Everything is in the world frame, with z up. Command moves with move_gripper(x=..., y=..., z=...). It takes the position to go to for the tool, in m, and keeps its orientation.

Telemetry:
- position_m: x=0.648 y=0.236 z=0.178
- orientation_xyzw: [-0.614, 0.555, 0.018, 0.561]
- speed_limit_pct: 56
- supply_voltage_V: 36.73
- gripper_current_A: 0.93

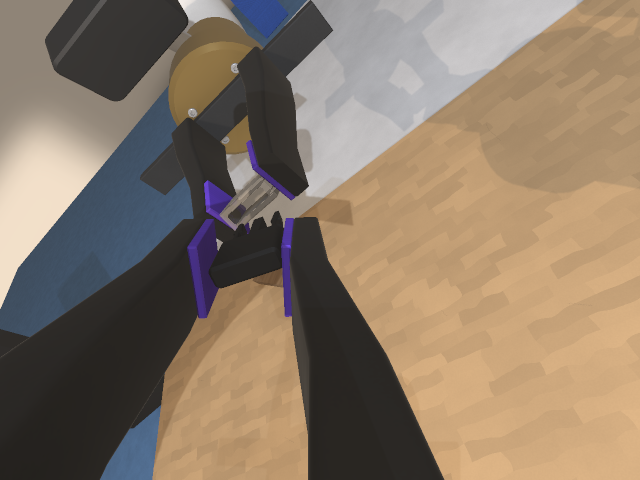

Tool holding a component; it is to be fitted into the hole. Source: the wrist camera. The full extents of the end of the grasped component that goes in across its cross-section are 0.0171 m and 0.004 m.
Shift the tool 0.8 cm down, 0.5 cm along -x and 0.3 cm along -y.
move_gripper(x=0.643, y=0.233, z=0.170)
